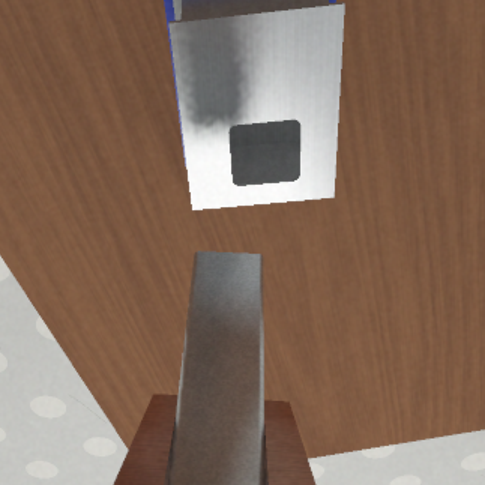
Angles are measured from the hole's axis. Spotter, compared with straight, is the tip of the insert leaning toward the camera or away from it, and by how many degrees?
Away from the camera, 3.0°
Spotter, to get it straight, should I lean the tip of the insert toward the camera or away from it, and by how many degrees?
Toward the camera, 3.0°
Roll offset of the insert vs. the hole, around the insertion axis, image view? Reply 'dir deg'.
cw 6.3
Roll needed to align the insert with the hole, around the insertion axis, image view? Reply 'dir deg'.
ccw 6.3
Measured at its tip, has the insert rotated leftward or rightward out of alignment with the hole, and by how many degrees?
Rightward, 3.8°
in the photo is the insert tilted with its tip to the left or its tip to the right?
right
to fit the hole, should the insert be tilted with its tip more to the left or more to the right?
left
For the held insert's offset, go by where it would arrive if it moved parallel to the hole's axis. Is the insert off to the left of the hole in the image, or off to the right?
It's off to the left.
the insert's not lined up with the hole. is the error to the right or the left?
to the left
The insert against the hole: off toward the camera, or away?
away
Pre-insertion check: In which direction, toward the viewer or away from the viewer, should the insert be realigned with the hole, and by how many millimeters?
Toward the viewer, 18.0 mm
